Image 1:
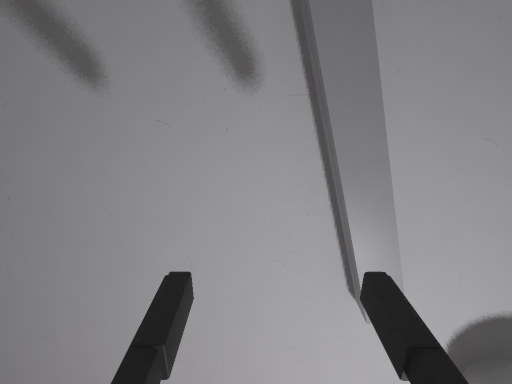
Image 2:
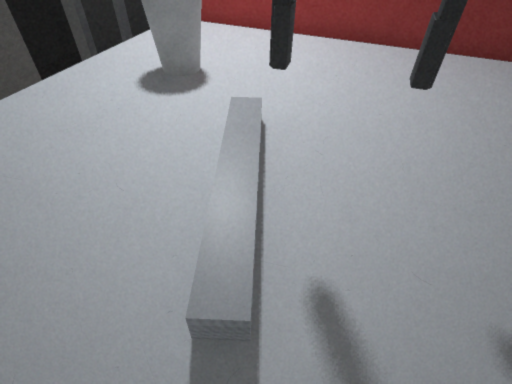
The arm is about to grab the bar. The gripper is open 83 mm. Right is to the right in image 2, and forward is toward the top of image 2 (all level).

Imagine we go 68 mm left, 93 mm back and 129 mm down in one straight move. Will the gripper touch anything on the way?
Yes.
